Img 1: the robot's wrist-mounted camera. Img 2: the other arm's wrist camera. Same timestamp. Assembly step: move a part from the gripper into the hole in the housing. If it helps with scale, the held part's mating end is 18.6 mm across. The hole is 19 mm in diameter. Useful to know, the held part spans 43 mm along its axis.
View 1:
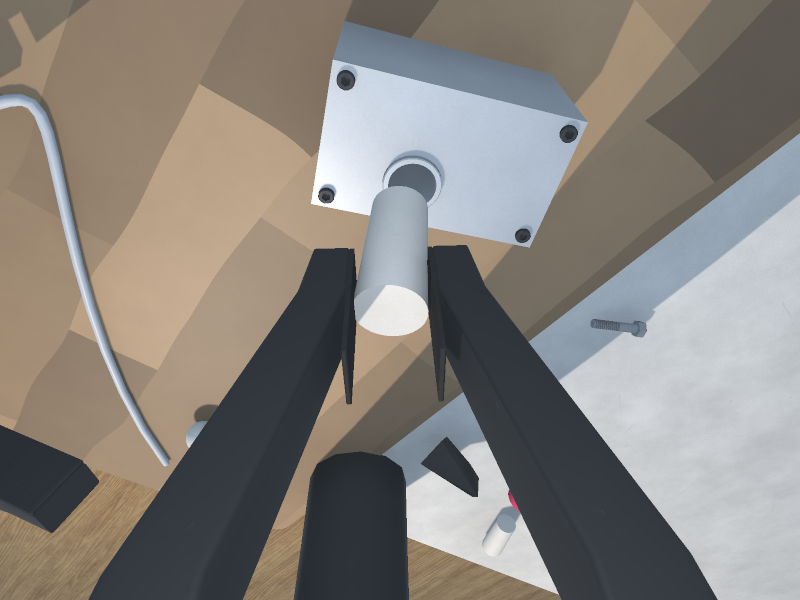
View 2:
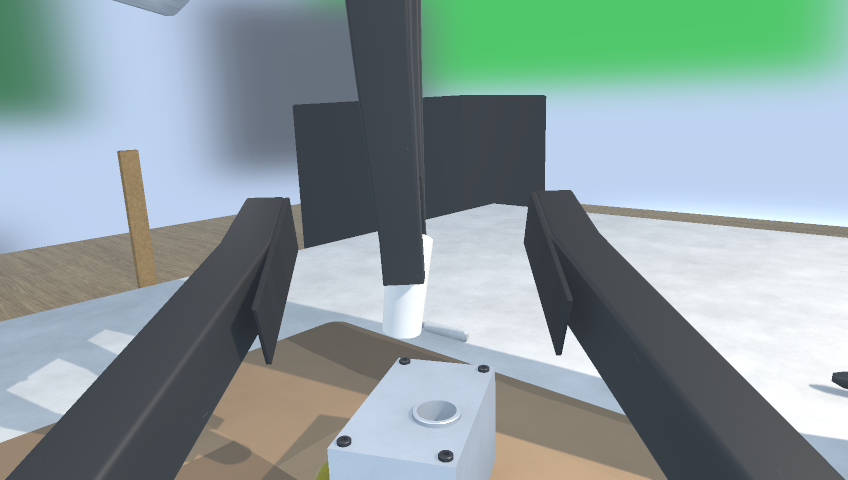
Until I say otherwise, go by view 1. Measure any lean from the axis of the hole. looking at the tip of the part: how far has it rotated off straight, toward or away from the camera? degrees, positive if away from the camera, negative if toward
-7.3°
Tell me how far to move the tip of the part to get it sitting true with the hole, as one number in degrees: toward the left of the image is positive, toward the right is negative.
4.5°
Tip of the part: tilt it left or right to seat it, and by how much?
Left by 4.5°
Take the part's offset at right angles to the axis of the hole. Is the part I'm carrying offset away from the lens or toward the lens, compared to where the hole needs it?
It's offset toward the lens.
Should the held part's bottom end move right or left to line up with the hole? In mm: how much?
Right, 5 mm
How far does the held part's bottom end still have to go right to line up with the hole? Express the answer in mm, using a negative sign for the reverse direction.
+5
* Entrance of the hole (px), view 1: x=412, y=186
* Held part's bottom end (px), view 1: x=399, y=209
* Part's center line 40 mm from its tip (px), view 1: x=390, y=303
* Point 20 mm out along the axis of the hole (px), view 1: x=413, y=212
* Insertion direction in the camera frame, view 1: [-0.02, -0.63, 0.78]
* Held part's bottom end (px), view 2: x=401, y=329
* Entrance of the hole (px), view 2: x=436, y=410
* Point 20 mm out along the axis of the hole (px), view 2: x=435, y=371
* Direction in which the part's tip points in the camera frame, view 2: [-0.10, 0.95, 0.30]
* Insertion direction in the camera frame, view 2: [0.03, 0.97, 0.23]
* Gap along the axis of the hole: 43 mm
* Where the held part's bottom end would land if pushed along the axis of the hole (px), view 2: x=405, y=416
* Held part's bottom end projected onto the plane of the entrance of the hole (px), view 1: x=398, y=151
